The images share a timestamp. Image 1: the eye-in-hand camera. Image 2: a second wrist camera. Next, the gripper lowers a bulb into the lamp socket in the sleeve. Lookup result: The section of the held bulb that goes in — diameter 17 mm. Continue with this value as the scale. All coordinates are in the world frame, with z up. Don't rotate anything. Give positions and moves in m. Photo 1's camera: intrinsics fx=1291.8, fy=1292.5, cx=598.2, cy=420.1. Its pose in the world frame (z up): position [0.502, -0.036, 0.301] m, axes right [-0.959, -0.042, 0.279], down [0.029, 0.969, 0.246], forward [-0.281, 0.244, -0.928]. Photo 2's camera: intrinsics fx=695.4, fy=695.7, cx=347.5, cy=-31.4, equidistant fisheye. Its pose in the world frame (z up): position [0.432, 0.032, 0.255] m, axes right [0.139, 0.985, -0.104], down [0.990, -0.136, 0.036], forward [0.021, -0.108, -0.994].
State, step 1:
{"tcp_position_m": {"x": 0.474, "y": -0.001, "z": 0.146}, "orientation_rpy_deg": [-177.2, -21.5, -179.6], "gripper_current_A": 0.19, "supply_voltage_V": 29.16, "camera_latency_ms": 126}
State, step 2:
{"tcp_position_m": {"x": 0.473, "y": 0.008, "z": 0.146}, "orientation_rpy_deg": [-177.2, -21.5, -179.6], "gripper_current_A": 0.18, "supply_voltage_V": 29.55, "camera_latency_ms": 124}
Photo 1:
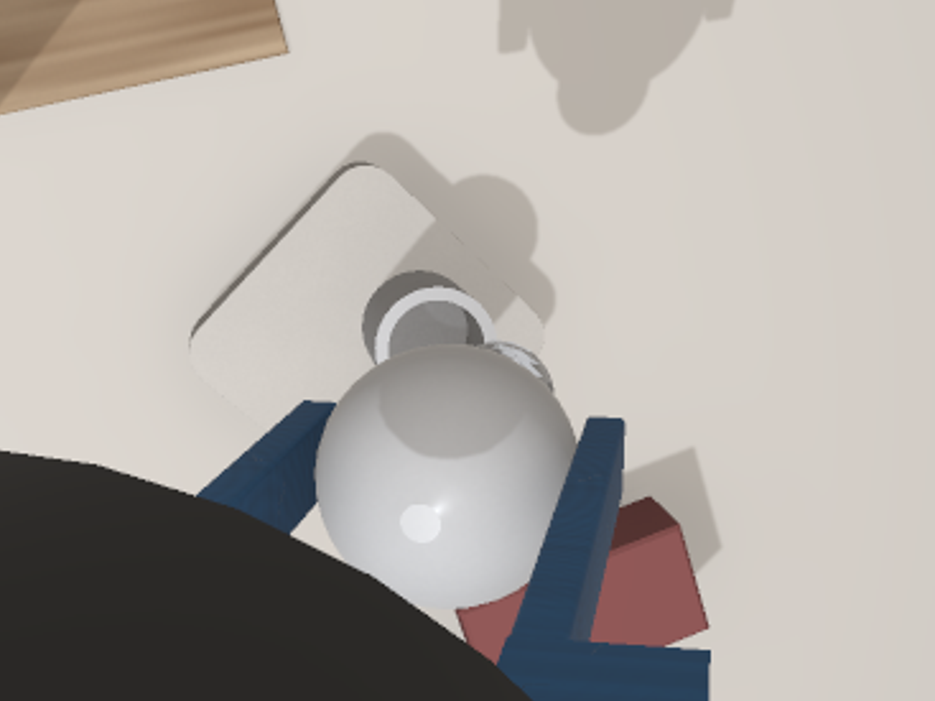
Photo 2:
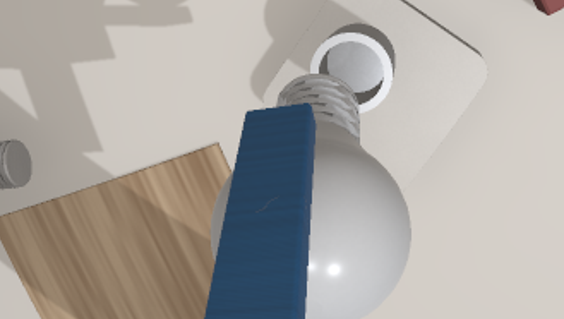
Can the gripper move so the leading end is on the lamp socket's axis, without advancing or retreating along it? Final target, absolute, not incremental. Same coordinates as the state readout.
{"x": 0.475, "y": 0.010, "z": 0.146}
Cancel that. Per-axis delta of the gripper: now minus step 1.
{"x": -0.001, "y": 0.009, "z": 0.000}
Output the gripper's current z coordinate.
0.146
